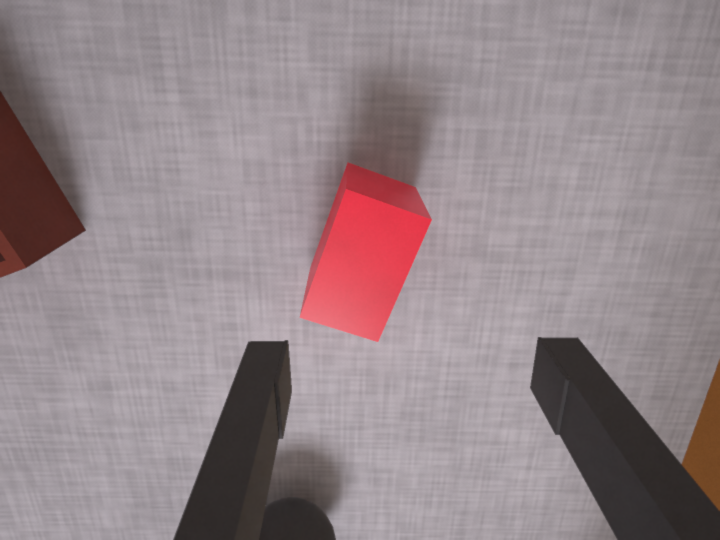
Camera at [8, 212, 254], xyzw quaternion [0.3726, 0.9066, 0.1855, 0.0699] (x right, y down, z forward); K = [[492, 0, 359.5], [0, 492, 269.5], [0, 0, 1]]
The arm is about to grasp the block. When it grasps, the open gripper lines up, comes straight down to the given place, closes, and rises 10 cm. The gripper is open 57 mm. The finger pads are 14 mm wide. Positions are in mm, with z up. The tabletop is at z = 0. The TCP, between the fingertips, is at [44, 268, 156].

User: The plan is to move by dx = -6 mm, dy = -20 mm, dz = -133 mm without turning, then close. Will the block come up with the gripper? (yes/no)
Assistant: no

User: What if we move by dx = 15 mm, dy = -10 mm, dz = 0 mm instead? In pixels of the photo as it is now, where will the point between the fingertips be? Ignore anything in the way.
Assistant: [334, 376]

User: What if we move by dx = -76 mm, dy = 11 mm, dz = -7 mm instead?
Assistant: [706, 162]

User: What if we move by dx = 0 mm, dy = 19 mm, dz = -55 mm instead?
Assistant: [431, 308]

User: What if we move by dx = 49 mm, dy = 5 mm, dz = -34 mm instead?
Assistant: [301, 404]

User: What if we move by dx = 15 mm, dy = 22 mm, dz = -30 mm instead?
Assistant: [415, 382]

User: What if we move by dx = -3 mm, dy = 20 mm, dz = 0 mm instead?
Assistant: [476, 406]

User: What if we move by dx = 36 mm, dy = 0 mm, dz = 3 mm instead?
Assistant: [306, 457]
